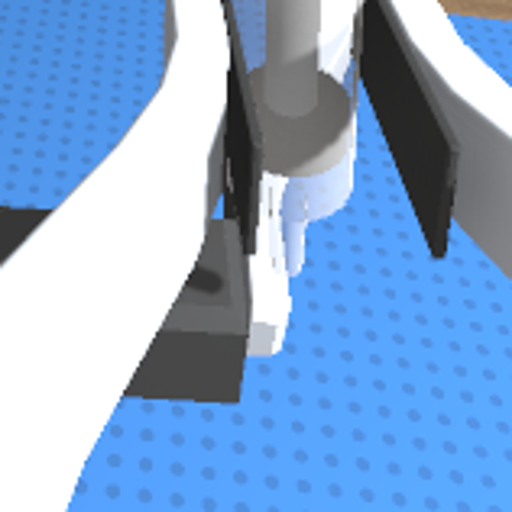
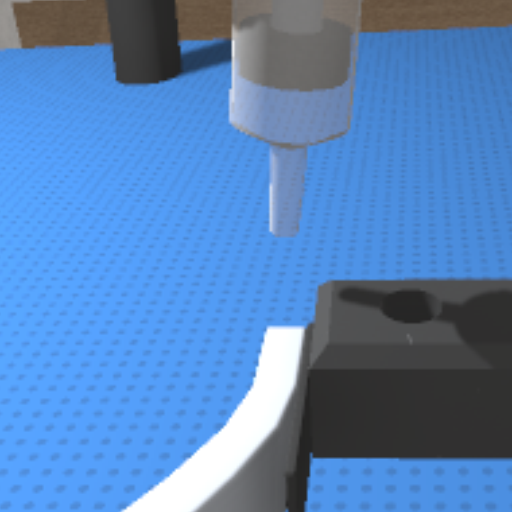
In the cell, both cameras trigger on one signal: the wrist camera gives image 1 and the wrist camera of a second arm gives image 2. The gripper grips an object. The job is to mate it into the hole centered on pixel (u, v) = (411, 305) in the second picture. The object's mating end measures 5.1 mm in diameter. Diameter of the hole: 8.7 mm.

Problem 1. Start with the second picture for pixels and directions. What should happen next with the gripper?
Swing the object's back end 6 degrees left, pivoting on its tip. Shift the object 17.5 mm right and 7.3 mm closer to the camera. Then guide it straight in.
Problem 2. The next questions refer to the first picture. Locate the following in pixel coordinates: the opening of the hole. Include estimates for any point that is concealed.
(151, 261)
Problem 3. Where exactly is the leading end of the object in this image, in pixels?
(286, 265)
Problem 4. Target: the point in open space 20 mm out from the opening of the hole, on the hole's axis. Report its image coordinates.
(160, 158)
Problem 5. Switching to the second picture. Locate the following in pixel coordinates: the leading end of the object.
(284, 230)
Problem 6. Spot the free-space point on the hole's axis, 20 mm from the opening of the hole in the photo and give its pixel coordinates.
(413, 173)
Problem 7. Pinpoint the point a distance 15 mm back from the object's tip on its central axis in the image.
(289, 131)
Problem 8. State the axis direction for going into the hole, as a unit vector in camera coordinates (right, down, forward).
[0.02, 0.89, 0.45]
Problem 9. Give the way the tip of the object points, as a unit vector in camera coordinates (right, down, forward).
[-0.09, 0.89, 0.44]
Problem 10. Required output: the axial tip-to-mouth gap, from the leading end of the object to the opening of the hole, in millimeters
8.3
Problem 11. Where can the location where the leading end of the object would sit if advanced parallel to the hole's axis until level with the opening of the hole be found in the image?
(286, 281)
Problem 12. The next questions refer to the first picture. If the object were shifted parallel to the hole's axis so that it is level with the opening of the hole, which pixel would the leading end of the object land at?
(279, 307)
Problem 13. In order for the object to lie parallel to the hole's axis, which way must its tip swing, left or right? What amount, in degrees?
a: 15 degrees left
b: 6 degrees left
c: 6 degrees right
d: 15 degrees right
b
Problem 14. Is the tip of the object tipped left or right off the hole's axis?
right
